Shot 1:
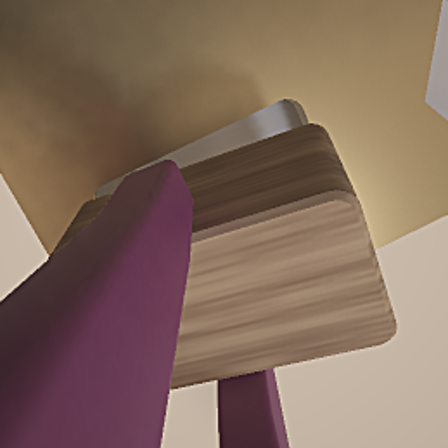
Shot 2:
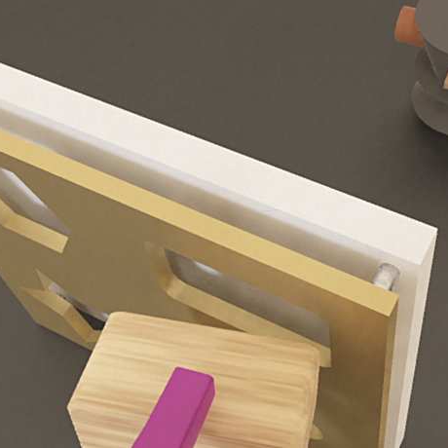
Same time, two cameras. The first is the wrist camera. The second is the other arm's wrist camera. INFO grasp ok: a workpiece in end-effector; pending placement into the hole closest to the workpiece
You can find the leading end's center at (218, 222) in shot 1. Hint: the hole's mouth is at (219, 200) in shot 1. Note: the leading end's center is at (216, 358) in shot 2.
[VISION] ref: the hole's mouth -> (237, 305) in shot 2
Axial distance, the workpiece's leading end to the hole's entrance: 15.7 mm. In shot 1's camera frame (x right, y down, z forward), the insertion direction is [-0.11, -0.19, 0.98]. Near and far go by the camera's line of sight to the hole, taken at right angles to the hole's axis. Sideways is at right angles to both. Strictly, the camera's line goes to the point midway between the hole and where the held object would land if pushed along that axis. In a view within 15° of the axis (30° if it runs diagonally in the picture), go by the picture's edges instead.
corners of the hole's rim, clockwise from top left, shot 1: (86, 192), (297, 92), (342, 207), (146, 302)
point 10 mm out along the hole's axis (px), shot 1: (225, 210)
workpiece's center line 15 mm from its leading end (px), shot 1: (213, 266)
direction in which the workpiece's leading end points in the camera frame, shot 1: [0.08, -0.46, 0.88]
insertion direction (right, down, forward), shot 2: [0.45, -0.73, 0.52]
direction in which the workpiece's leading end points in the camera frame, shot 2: [0.17, -0.67, 0.72]
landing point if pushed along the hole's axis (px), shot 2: (246, 309)
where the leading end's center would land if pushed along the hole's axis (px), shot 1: (209, 204)
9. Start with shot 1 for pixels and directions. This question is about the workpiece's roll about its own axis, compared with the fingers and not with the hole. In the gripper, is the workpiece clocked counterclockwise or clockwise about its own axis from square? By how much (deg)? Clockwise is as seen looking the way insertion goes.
0 degrees
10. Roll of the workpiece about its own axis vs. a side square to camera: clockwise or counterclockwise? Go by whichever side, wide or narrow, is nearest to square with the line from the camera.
counterclockwise
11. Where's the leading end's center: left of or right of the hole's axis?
left
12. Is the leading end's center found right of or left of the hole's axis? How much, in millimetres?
2.8 mm left
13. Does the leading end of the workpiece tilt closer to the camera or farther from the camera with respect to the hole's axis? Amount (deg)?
10 degrees closer
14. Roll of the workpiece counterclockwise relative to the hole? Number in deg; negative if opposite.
-2
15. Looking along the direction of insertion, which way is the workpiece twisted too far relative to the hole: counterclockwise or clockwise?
clockwise
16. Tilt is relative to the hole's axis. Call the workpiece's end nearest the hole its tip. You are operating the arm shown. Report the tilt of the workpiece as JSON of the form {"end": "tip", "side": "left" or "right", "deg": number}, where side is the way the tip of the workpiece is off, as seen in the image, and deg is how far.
{"end": "tip", "side": "right", "deg": 18}
